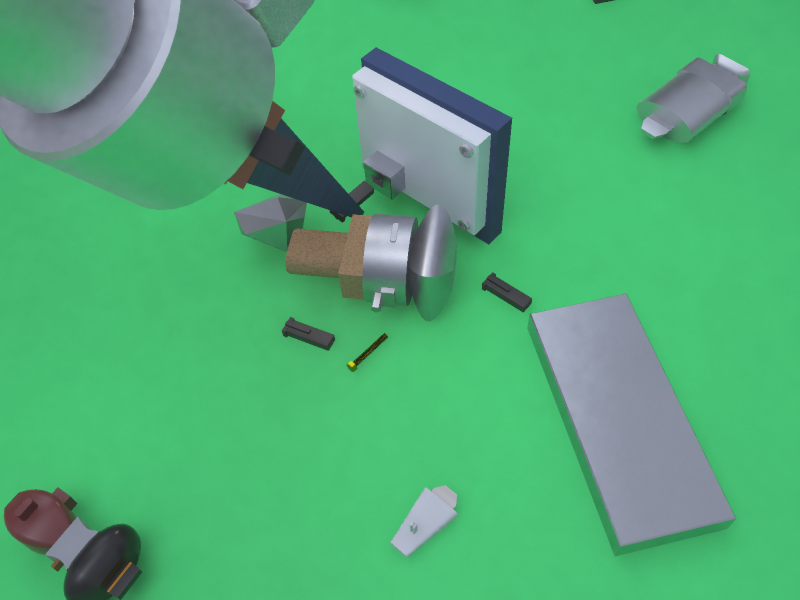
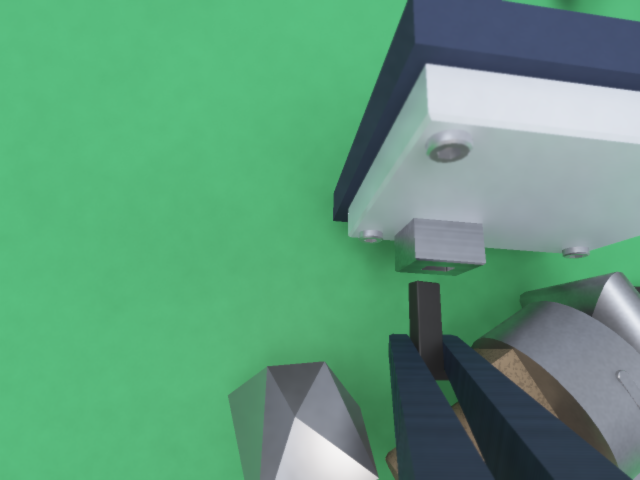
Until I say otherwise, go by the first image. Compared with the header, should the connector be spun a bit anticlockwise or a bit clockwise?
anticlockwise
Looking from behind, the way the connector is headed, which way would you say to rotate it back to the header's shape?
Counterclockwise.
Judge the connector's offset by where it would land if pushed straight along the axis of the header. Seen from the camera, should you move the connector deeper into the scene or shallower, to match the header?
Shallower
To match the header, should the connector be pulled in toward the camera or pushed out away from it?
Pulled in
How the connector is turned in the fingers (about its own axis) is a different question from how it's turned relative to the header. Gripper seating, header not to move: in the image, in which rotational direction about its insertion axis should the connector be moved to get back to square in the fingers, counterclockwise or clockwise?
Counterclockwise
